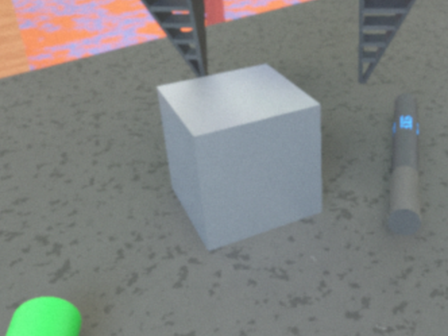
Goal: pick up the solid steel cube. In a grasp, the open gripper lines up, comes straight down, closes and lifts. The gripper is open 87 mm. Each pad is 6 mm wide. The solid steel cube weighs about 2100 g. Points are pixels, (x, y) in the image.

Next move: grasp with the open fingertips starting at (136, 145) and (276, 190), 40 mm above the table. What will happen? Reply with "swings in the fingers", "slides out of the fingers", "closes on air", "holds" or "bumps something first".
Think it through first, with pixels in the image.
Way in: clear.
The fingers overlap it by 24 mm from their tips.
They meet a corner or a slope.
That's too steep for friction to hold.
Answer: slides out of the fingers
